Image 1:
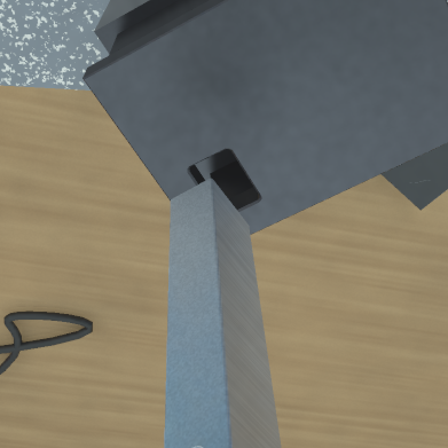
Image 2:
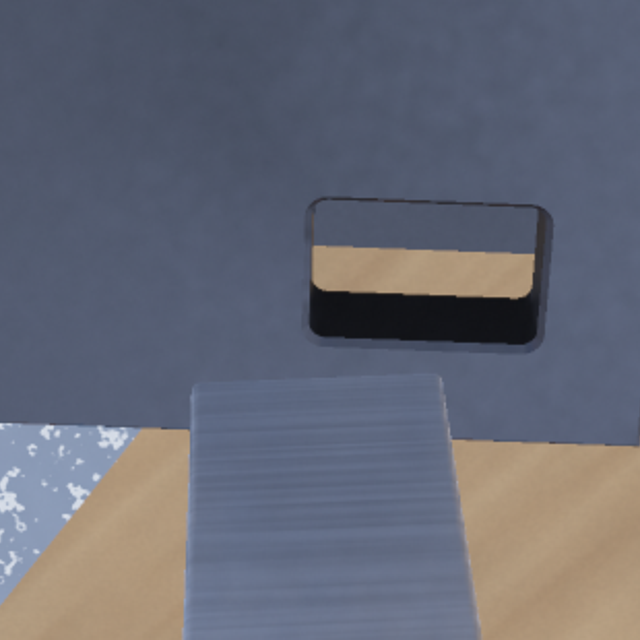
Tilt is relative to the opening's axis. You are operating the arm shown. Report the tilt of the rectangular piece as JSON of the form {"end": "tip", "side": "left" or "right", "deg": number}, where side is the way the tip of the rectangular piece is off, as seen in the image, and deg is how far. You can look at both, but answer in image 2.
{"end": "tip", "side": "left", "deg": 4.0}

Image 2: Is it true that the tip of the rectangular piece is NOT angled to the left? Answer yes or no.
no

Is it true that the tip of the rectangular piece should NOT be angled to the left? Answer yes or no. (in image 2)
yes

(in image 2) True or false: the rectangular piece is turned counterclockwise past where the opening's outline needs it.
True

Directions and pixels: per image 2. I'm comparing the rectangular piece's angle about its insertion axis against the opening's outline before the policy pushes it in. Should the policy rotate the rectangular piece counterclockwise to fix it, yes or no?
No.

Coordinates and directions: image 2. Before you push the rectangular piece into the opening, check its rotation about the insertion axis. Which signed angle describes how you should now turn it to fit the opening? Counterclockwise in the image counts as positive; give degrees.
-2.6°

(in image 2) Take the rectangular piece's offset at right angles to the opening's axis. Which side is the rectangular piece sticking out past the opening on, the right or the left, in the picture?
left

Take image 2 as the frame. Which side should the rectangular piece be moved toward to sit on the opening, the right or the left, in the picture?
right

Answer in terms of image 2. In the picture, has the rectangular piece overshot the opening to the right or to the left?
It has overshot to the left.
